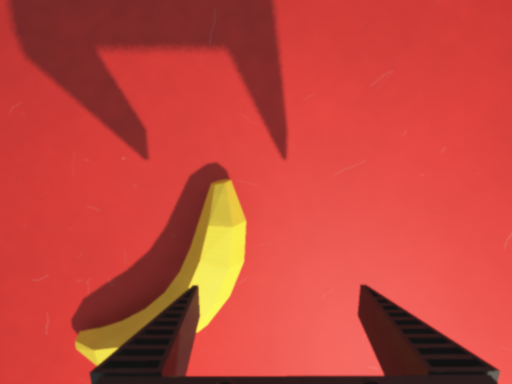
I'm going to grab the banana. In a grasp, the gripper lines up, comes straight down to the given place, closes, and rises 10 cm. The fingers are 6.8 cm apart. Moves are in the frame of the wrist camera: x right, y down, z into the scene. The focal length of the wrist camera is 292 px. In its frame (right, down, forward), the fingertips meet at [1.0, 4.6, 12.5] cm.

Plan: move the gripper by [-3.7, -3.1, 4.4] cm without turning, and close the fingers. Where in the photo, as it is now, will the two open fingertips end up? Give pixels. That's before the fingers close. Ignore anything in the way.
[150, 218] and [268, 218]

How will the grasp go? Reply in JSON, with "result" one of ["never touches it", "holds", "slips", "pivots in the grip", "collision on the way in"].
{"result": "holds"}

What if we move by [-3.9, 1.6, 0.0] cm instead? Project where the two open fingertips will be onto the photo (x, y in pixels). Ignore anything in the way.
[107, 337] and [267, 336]

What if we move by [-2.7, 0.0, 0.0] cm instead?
[135, 300] and [294, 300]

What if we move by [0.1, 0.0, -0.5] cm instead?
[198, 305] and [365, 305]

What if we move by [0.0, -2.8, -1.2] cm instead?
[193, 238] and [369, 237]
